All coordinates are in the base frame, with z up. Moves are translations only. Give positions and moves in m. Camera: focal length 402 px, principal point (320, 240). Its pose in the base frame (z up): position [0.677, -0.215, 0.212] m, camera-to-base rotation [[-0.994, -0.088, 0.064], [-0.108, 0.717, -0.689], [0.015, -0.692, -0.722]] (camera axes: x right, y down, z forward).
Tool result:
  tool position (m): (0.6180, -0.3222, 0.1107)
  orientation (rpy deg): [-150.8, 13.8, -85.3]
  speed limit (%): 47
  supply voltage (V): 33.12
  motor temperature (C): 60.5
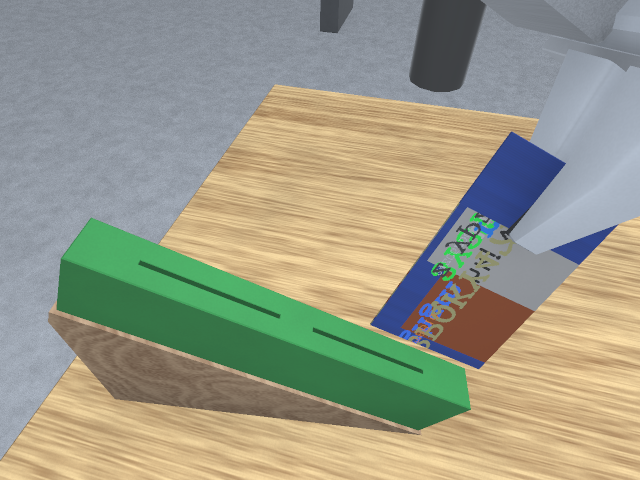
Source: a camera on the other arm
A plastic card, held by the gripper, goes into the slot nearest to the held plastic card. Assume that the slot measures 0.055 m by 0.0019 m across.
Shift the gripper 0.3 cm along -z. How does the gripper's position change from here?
(0.0000, 0.0000, -0.0030)
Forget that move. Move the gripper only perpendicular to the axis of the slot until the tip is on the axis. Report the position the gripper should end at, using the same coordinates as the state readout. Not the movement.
(0.6343, -0.3195, 0.1193)
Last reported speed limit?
47%
